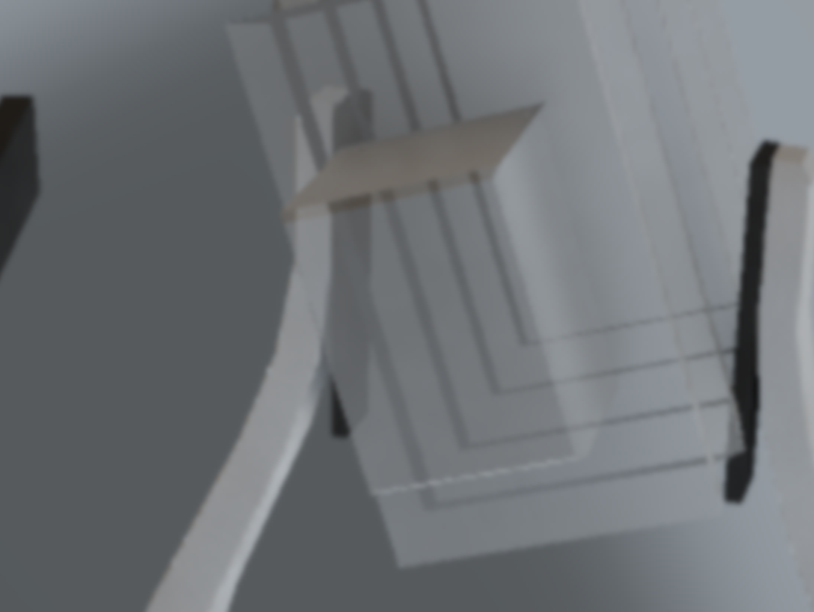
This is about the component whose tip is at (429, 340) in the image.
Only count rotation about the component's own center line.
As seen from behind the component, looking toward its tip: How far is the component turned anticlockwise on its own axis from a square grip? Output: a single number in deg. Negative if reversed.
-19
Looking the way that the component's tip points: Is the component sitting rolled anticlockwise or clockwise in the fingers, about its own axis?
clockwise
